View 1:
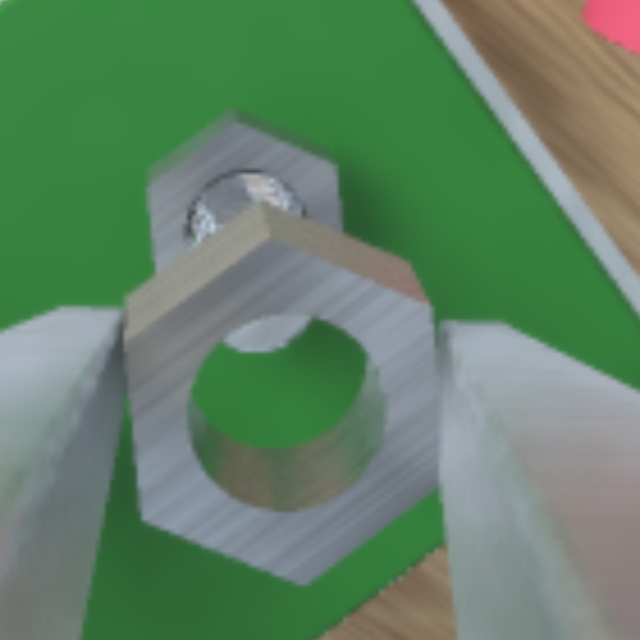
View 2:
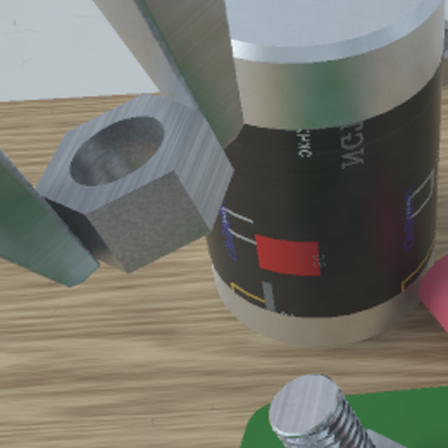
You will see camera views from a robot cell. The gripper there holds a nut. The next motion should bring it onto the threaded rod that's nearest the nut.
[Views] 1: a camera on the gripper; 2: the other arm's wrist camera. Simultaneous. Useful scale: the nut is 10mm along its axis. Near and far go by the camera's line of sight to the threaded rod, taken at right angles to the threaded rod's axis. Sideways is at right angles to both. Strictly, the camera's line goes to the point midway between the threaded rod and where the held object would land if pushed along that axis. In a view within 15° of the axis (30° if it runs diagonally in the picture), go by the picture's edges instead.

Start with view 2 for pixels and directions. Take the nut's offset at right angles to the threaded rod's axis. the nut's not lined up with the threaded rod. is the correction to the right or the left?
to the right
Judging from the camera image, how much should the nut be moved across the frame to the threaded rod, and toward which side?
1.6 mm toward the right
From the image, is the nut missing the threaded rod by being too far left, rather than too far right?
Yes
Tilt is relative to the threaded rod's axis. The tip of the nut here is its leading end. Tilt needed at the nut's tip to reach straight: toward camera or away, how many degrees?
Toward, 2.3°
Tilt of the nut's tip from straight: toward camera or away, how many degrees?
Away, 2.3°
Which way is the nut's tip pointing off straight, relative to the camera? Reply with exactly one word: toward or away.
away
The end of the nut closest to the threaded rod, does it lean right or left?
It leans left.
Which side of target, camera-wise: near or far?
Far.
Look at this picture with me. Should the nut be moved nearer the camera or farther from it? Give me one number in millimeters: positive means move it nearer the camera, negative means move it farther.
+4.6 mm
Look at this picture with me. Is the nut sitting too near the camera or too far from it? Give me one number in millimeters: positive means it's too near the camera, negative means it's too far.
-4.6 mm
